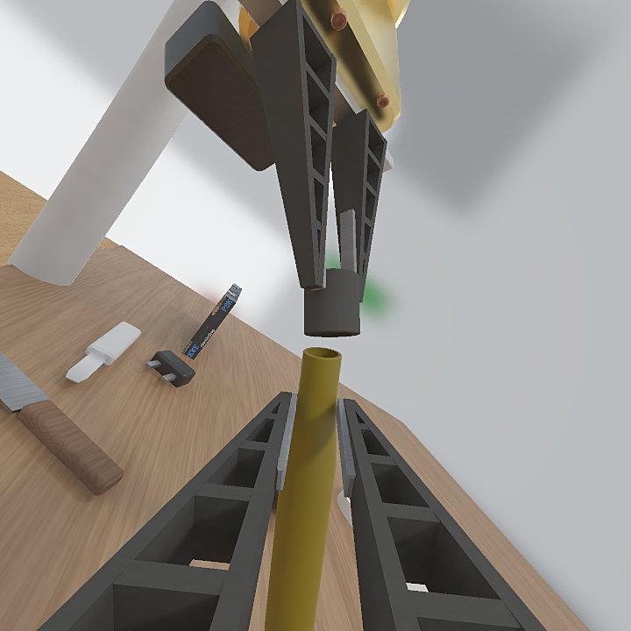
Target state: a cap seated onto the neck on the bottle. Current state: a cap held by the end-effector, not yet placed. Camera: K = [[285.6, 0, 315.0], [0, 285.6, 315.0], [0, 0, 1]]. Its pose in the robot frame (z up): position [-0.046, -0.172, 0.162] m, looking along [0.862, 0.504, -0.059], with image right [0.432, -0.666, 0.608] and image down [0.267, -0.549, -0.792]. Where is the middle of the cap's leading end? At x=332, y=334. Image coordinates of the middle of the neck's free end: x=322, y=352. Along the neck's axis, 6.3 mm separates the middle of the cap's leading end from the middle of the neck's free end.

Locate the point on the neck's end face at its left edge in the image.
x=303, y=349

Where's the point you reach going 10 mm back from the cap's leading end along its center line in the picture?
x=331, y=304

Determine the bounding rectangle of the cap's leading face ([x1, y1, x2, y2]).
[304, 331, 360, 337]

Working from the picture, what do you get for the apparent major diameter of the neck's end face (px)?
39

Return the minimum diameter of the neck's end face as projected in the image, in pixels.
11

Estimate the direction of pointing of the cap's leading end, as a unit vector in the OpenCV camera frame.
[0.00, 0.99, -0.17]

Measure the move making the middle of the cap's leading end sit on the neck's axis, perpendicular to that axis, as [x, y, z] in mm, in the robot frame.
[-1.1, 1.7, -1.2]

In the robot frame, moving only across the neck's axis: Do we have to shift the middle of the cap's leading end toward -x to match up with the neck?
yes

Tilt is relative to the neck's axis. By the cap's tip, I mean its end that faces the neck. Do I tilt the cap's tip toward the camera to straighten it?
No.

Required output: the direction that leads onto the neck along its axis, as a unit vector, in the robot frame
[0.35, -0.38, -0.86]

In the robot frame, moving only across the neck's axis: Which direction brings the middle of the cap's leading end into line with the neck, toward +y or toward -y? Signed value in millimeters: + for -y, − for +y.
-1.7

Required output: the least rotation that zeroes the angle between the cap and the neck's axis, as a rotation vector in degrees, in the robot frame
[14, -10, 10]
